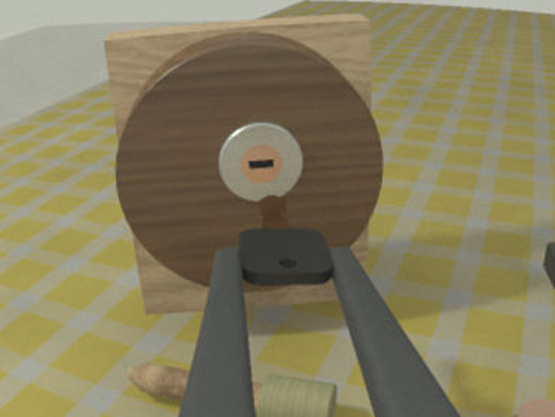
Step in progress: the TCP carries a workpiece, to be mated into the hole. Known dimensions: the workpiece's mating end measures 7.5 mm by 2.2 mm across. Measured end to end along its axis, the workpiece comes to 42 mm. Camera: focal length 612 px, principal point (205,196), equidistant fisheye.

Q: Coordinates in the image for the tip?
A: (271,199)
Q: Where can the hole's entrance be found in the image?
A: (261,164)
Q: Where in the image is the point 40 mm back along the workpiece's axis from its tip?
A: (288,275)
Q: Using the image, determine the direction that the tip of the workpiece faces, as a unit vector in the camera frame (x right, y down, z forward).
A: [0.00, -0.42, 0.91]
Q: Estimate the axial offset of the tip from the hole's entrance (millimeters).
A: 26.9 mm
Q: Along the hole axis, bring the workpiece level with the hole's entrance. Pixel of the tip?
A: (263,163)
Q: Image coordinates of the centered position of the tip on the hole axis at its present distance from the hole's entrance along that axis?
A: (269,200)
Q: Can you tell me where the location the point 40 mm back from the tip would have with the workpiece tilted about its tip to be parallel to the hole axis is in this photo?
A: (288,275)
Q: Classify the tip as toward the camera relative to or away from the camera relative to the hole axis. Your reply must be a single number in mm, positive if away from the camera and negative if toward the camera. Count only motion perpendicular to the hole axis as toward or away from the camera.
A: -0.1
